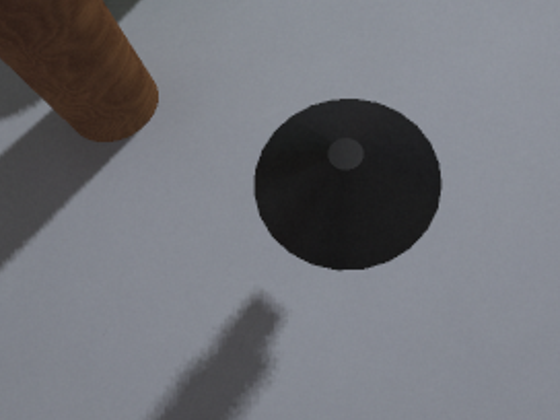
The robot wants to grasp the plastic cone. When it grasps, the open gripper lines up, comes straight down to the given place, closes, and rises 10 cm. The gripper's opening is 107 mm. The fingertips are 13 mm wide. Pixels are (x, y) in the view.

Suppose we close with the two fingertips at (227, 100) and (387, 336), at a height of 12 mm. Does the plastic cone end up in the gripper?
No
